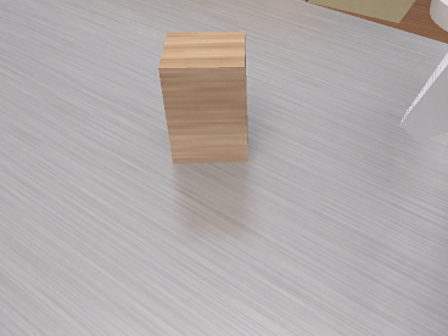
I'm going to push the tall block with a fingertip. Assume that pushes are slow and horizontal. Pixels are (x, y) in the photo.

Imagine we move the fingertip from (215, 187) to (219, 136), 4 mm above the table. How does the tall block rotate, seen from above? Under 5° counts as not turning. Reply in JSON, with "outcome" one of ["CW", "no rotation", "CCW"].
{"outcome": "CCW"}
